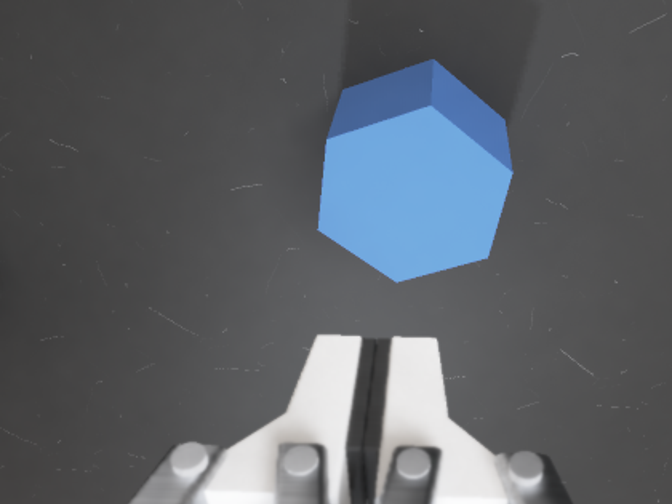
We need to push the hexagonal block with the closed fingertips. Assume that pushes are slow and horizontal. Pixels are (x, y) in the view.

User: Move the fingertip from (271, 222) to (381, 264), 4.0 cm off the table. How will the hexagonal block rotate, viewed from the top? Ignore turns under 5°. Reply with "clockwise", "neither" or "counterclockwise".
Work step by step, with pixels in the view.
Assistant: In the view, it goes mostly right.
The center of mass is at (414, 173). Projected to the push's height, it's at (412, 195).
The push's line passes below the center of mass.
Pushing right, below the center of mass, turns it counterclockwise.
Answer: counterclockwise
